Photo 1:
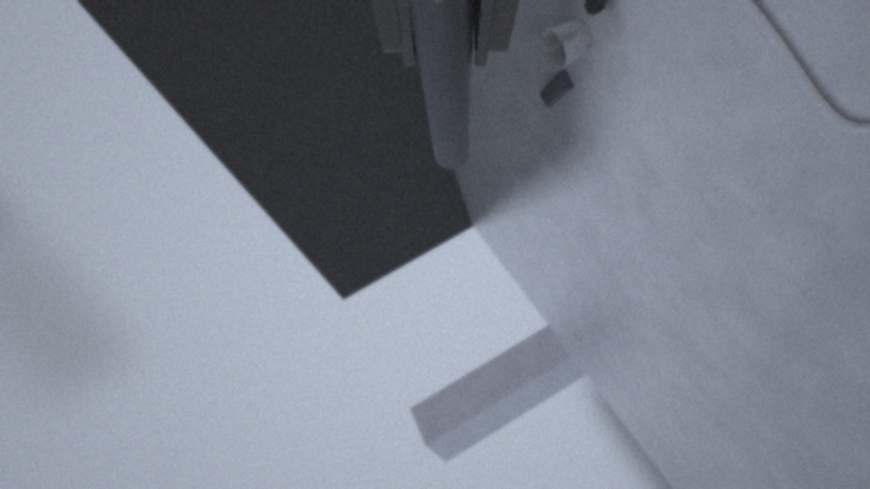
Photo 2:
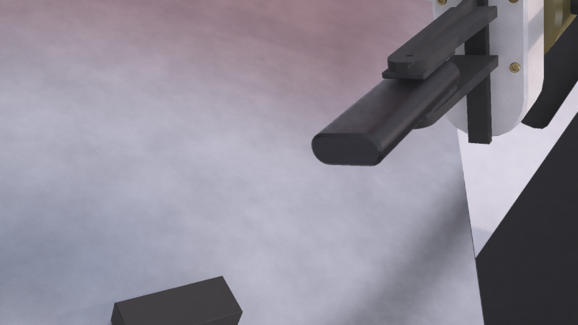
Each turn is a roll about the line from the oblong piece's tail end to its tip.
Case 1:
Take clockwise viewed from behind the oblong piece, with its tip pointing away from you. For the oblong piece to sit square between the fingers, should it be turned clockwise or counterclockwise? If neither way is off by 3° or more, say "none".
counterclockwise
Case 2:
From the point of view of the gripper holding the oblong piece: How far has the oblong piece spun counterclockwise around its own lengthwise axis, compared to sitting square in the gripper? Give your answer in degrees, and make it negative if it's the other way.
-5
